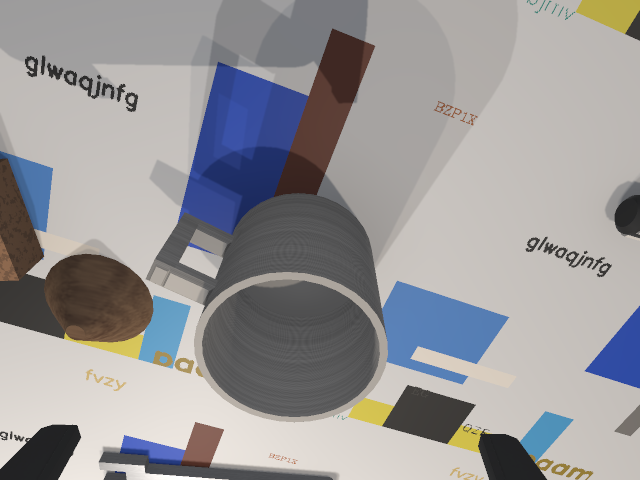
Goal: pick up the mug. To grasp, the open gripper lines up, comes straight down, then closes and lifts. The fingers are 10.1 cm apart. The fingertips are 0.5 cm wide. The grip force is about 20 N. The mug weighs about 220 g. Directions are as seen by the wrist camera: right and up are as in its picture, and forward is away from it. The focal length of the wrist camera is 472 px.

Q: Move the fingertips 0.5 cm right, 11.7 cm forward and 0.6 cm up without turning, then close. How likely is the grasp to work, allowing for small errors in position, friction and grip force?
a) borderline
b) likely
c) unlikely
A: b

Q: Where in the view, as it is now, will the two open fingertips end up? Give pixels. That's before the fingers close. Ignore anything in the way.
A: (208, 324) and (409, 328)

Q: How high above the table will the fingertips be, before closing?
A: 5.2 cm
